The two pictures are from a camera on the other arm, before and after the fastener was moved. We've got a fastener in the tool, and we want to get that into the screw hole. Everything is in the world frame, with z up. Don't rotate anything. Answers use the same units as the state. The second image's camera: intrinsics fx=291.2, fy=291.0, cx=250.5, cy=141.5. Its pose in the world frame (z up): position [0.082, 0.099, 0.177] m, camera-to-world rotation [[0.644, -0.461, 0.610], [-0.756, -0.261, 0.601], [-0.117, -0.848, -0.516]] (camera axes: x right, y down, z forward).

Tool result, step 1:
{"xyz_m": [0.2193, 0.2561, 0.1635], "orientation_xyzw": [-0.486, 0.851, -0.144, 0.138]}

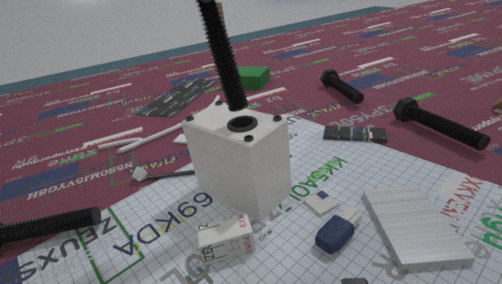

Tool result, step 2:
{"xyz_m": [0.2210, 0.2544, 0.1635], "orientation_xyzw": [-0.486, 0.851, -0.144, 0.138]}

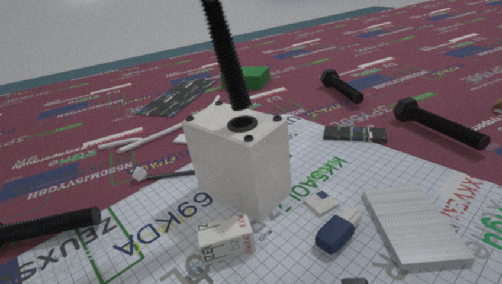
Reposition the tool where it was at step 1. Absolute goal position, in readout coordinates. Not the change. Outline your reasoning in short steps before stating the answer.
Now at [0.2210, 0.2544, 0.1635]
Move by [-0.0017, 0.0017, 0.0000]
x: 0.2210 - 0.0017 = 0.2193
y: 0.2544 + 0.0017 = 0.2561
z: 0.1635 + 0.0000 = 0.1635
Answer: [0.2193, 0.2561, 0.1635]
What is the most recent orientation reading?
[-0.486, 0.851, -0.144, 0.138]
